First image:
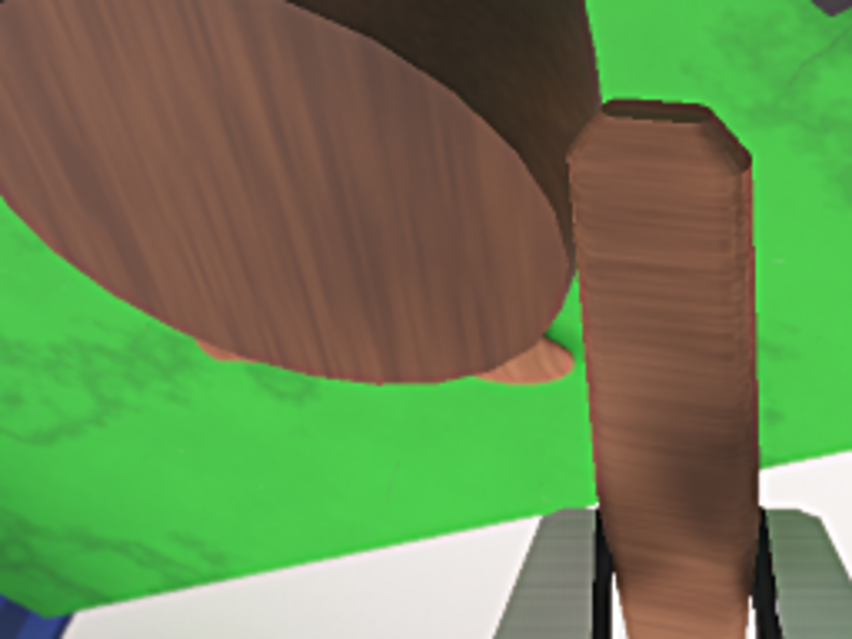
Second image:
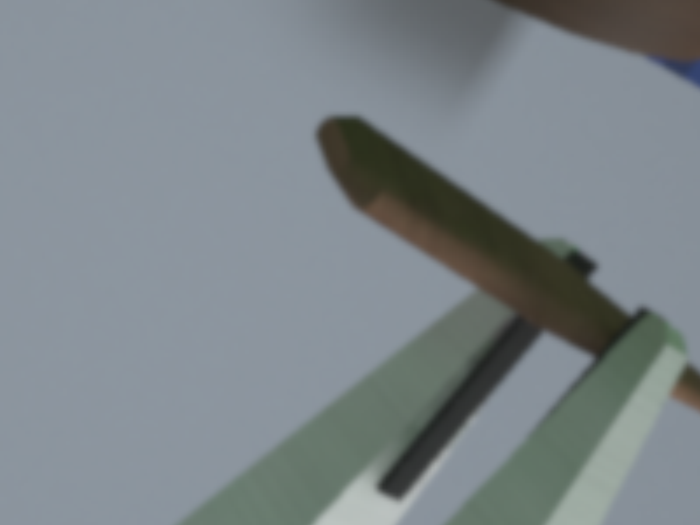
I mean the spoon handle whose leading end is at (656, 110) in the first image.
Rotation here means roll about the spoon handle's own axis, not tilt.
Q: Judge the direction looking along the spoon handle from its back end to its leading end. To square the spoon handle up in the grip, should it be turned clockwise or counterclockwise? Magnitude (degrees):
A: Clockwise, 14.7°
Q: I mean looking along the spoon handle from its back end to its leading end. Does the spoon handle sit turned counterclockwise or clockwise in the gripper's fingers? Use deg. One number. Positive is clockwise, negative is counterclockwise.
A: -14.7
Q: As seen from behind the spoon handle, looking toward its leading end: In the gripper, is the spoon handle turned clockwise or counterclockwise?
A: Counterclockwise
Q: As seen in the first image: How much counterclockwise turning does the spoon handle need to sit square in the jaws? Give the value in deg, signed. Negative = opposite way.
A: 14.7
